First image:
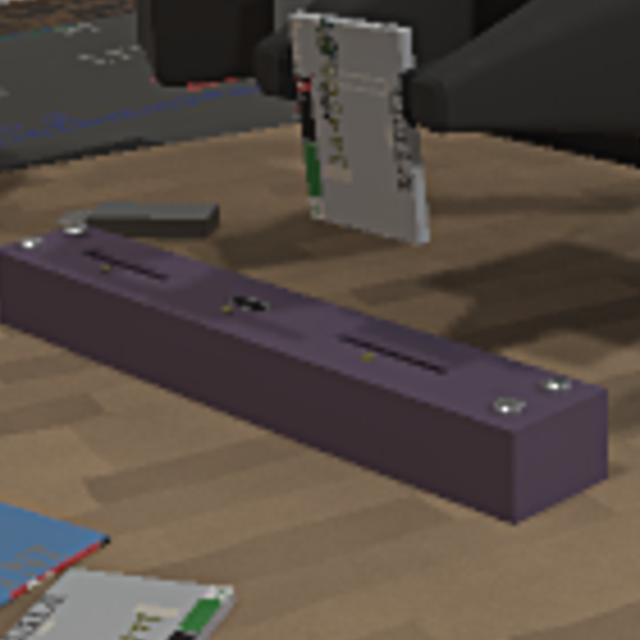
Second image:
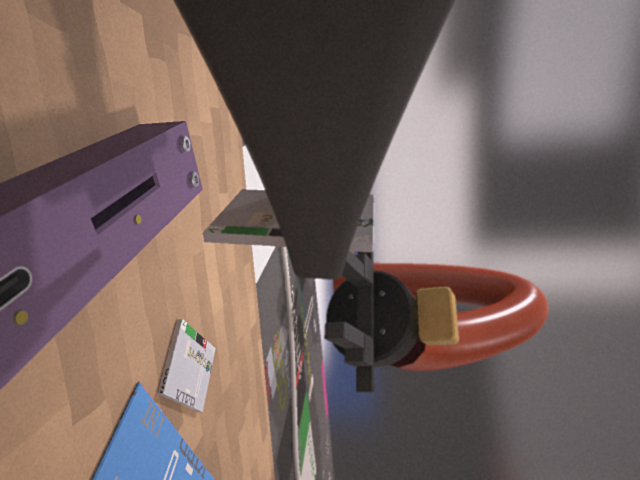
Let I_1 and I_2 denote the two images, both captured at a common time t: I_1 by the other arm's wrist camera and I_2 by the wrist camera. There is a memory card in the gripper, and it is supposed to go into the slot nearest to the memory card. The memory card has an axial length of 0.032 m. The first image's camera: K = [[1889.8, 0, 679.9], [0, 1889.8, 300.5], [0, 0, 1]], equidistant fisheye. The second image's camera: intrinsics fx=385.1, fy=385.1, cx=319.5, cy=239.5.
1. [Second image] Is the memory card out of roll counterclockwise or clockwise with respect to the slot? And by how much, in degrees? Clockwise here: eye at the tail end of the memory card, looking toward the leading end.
2° clockwise
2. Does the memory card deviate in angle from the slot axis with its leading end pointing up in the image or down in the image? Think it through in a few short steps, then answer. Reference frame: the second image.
Leading end at (224, 212)
30 mm back along its center line: (364, 219)
If it were straight, that would be at (364, 207)
The difference has a component of 12.2 px down in the image
At about 4.85 px/mm, that's 12.2 / 4.85 = 2.5 mm
Its tail end leans asin(2.5 / 30) = 5° that way, so its leading end points up in the image
Answer: Up
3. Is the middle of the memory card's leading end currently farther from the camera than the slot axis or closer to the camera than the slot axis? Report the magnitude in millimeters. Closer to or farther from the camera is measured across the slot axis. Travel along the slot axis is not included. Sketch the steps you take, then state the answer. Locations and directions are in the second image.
The second image: leading end at (224, 212), slot at (130, 199)
The first image: leading end at (369, 229), slot at (390, 350)
Let g be the gap along the axis, d the offset away from the second image's camera, and s the offset downward in the second image
s ≈ 3.6 mm
In the second image it looks 18.0 mm out along the axis: 0.83 g + 0.55 d - 0.01 s = 18.0
In the first image it looks 18.1 mm out along the axis: 0.94 g - 0.33 d - 0.13 s = 18.1
Solving: g = 20.4 mm, d = 2.0 mm
Answer: 2.0 mm farther
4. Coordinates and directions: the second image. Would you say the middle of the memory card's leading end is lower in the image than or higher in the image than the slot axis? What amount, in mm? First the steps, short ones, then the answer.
Leading end at (224, 212), slot at (130, 199)
Gap along the axis ≈ 20.5 mm
Pushed straight in, it lands at (136, 215)
Its miss has a component of 16.3 px down in the image
Scale that way ≈ 4.57 px/mm
Offset = 16.3 / 4.57 = 3.6 mm
Answer: 3.6 mm lower
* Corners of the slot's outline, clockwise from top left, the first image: (330, 334), (341, 330), (453, 366), (441, 371)
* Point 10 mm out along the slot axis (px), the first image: (388, 289)
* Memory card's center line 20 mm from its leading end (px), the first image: (355, 100)
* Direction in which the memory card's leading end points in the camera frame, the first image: [0.05, 0.93, 0.37]
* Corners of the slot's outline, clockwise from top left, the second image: (93, 218), (155, 175), (158, 185), (98, 230)
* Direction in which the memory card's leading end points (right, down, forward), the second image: [-0.99, -0.06, 0.12]
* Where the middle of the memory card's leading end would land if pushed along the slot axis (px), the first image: (373, 358)
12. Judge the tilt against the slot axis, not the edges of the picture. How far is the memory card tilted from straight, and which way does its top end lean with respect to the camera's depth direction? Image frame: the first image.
2 degrees, top end toward the camera
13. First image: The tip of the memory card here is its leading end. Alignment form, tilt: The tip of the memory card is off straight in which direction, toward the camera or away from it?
The tip is off straight by 2° away from the camera.
